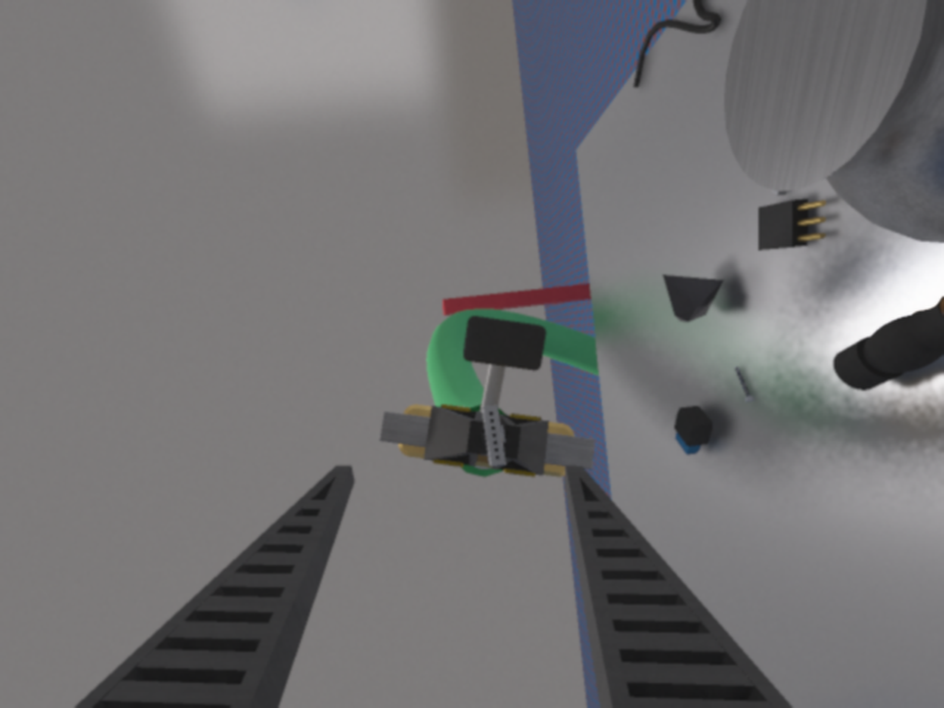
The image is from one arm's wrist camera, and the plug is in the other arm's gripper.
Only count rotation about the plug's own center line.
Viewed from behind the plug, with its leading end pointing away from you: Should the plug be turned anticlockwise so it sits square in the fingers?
yes
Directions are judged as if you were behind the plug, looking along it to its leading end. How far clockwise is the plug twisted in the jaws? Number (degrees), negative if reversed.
+15
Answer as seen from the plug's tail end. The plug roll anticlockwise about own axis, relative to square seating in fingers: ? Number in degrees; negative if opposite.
-15
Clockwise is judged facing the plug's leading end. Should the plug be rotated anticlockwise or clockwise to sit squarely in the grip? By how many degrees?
clockwise, 15°
